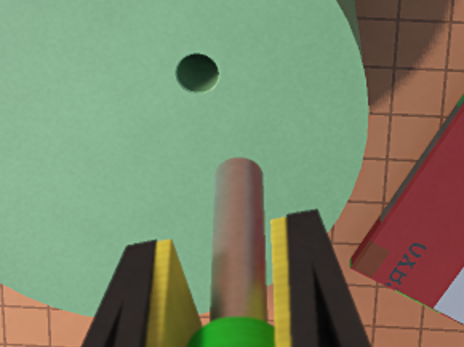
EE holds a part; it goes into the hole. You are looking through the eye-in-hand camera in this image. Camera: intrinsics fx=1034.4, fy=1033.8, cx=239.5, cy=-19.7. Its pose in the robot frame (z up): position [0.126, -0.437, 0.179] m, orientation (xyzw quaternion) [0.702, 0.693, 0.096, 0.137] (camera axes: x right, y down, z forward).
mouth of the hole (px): [197, 73]
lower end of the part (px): [238, 177]
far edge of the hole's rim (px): [194, 92]
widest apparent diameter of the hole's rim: 42 px
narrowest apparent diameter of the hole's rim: 38 px
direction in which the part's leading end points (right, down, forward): [0.00, -0.45, 0.89]
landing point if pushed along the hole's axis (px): [252, 59]
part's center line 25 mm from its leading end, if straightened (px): [224, 308]
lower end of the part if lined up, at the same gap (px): [170, 194]

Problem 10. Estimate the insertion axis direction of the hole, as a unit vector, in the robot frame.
[0.00, 0.00, -1.00]

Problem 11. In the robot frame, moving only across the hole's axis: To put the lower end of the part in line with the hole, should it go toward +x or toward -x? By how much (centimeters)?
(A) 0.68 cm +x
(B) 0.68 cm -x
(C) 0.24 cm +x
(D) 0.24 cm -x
C

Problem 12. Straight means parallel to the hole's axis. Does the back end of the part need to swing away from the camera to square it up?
No

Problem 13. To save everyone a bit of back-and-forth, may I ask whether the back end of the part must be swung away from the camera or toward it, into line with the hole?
Toward

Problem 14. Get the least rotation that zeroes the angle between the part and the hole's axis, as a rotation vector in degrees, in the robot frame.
[3, -8, 0]

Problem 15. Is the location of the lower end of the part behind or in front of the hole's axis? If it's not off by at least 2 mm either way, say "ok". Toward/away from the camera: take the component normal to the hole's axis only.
in front

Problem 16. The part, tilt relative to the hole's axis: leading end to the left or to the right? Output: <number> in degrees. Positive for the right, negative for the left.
-4

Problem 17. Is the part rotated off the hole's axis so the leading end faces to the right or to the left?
left

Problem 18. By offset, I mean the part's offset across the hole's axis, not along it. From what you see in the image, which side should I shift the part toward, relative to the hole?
The left

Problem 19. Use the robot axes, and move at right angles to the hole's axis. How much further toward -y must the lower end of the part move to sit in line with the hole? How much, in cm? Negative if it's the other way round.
0.83

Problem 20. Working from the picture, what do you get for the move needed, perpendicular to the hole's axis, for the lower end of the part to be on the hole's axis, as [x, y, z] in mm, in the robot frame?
[2.4, -8.3, 0.0]
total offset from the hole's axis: 0.87 cm
